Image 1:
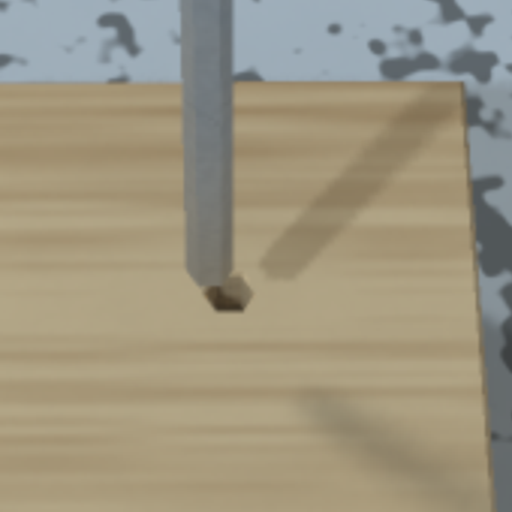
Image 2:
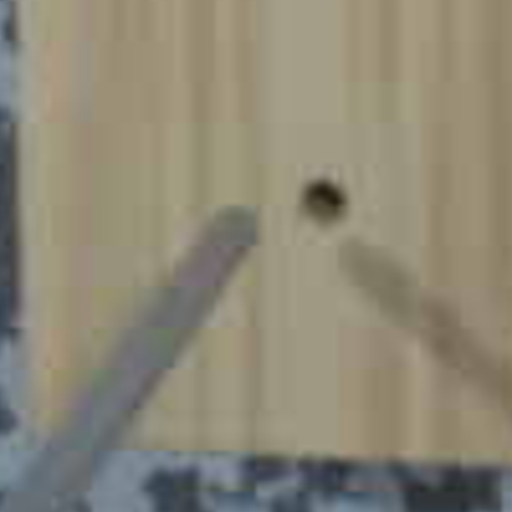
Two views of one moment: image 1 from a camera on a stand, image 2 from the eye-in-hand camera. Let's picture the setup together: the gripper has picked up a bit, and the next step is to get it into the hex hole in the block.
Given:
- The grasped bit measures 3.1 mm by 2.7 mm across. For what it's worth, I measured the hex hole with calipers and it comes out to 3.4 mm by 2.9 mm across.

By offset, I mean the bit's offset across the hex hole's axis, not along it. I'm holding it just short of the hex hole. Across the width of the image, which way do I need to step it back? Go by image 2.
To the right.

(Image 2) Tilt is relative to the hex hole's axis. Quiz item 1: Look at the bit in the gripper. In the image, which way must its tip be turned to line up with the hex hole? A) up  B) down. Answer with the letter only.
A

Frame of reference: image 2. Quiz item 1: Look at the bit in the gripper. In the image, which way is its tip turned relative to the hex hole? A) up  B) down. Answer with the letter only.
B

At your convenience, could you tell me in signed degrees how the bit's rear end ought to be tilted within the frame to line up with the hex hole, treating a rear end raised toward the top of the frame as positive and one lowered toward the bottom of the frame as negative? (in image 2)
-2°

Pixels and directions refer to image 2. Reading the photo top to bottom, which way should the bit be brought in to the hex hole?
Toward the bottom

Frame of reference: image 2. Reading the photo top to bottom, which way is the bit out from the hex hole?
Toward the top
